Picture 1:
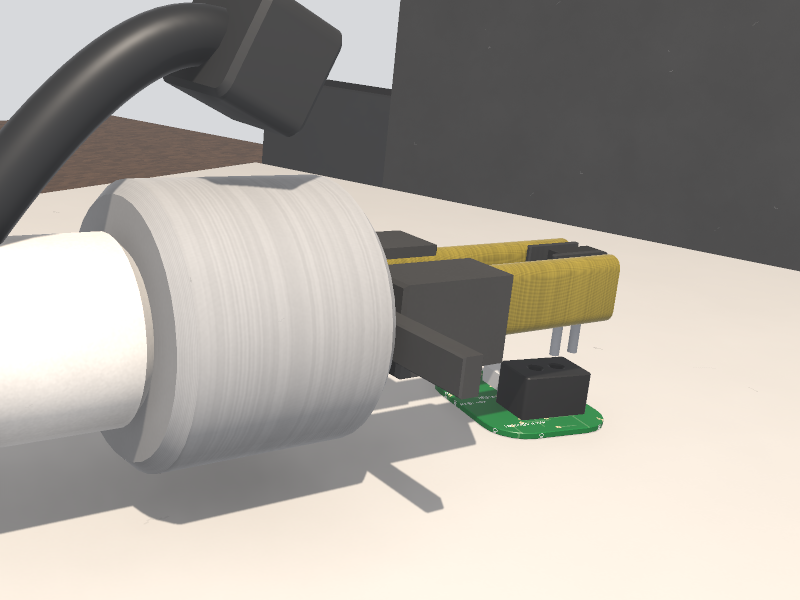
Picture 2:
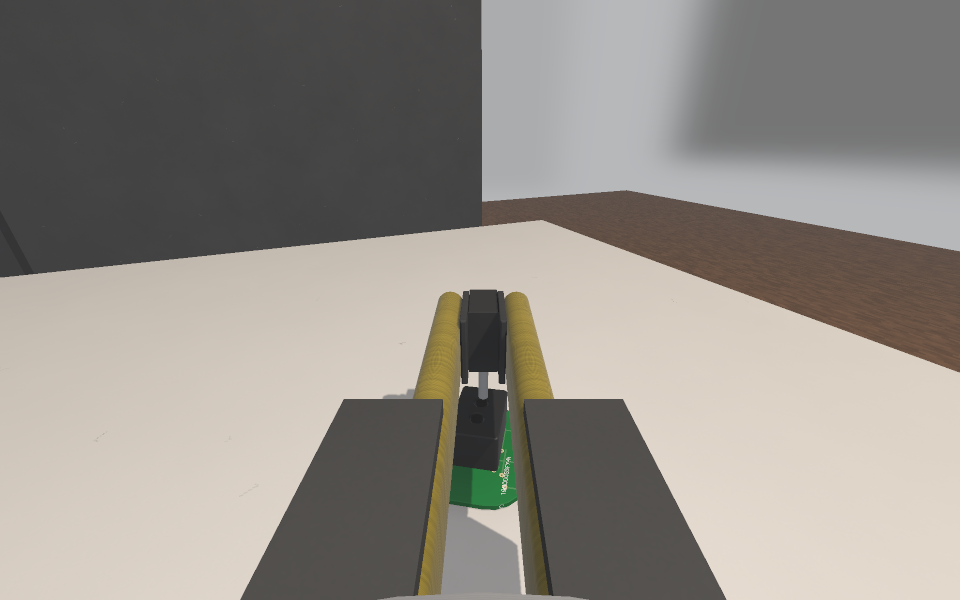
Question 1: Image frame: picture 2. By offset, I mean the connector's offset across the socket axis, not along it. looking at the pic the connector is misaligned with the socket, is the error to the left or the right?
to the right
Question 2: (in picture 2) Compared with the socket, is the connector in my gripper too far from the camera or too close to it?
It's too far from the camera.
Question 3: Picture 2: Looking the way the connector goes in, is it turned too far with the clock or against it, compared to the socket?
Against it
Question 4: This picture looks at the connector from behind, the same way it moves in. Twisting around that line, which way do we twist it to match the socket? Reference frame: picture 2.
Clockwise.
